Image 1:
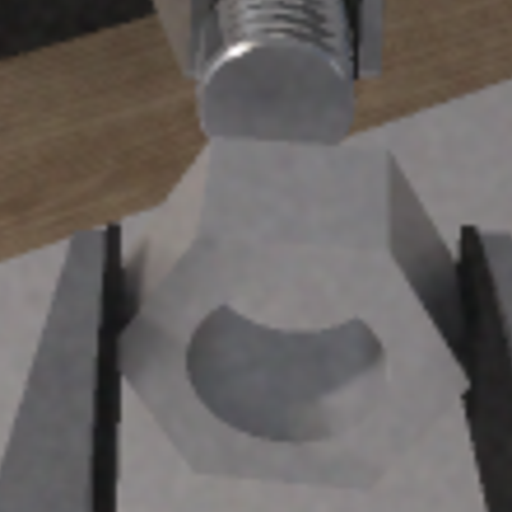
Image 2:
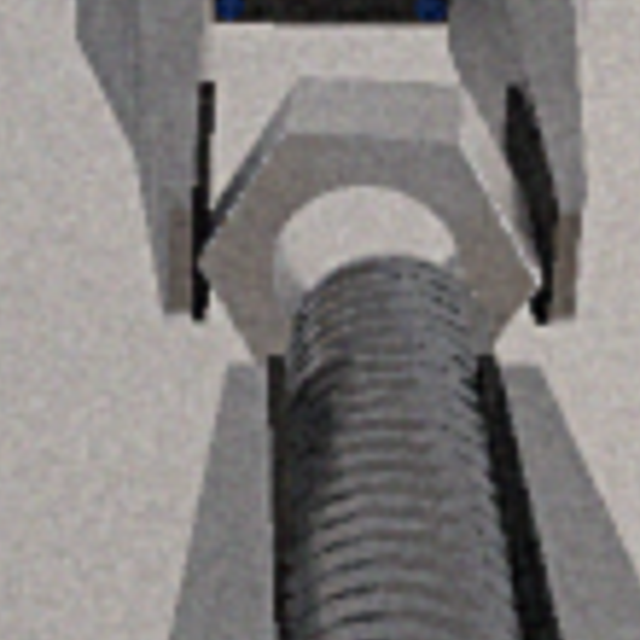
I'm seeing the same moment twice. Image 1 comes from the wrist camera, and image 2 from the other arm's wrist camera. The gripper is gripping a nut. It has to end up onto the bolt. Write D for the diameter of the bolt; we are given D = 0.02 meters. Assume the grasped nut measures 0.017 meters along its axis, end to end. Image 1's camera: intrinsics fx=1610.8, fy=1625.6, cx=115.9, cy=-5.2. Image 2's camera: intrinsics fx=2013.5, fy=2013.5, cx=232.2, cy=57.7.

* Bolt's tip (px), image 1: (275, 109)
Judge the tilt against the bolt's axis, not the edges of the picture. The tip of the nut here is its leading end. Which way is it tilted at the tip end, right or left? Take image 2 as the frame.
left
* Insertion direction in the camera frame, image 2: [-0.06, 0.34, -0.94]
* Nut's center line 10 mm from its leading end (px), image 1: (289, 322)
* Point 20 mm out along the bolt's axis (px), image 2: (388, 250)
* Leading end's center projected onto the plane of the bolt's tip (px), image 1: (292, 140)
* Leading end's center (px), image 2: (366, 274)
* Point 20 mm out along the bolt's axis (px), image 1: (275, 209)
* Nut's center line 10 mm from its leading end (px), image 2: (371, 235)
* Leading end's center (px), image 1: (294, 260)
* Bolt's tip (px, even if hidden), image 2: (390, 340)
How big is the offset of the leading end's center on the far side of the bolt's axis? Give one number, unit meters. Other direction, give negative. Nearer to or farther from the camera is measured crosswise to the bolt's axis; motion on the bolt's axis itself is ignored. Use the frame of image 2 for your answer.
0.0043
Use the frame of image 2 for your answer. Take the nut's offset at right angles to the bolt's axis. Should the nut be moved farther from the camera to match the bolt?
No
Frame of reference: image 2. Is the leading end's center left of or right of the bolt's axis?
Left
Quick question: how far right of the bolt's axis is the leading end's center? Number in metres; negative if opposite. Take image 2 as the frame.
-0.0024
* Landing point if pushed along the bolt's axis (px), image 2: (365, 380)
